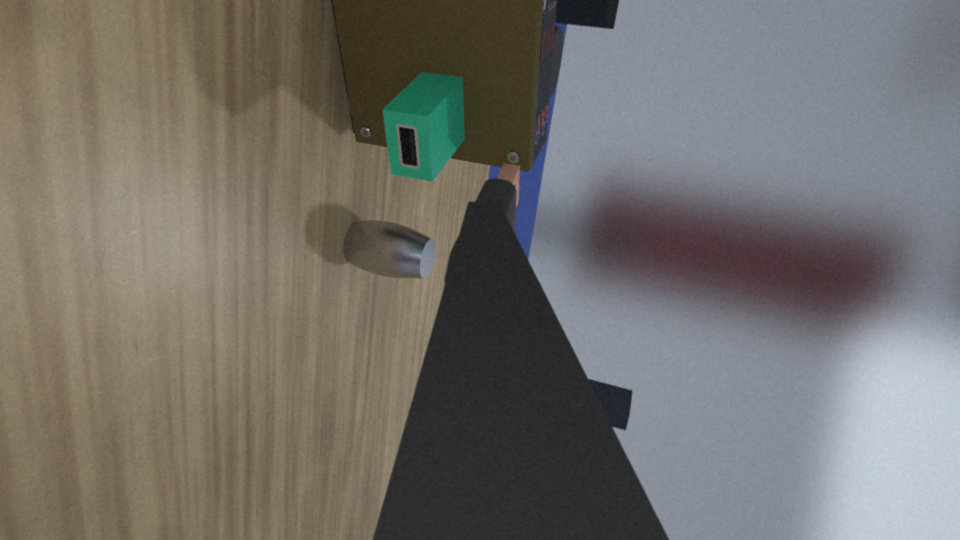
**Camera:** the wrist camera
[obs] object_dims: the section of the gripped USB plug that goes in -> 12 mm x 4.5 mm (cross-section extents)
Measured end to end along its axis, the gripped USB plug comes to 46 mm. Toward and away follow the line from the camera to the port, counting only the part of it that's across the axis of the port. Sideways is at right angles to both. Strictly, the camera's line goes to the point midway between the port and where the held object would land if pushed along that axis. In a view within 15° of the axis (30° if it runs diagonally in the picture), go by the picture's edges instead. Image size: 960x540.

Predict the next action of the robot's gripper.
Swing the gripped USB plug's rear end 3 degrees left, pivoting on its leading end. Shift the gripped USB plug 29.3 mm left and 19.0 mm to the far side. Then slide it straight in.
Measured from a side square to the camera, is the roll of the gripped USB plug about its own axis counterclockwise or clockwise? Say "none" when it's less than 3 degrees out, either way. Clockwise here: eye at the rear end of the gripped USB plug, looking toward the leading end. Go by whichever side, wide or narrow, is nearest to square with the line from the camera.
Counterclockwise
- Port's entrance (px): (408, 146)
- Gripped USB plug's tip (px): (511, 183)
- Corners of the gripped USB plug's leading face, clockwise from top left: (503, 162), (520, 165), (518, 202), (502, 200)
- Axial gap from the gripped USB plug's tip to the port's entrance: 10.0 mm
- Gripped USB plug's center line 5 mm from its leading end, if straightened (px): (505, 193)
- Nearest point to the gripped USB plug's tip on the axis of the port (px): (393, 163)
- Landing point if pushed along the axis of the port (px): (521, 164)
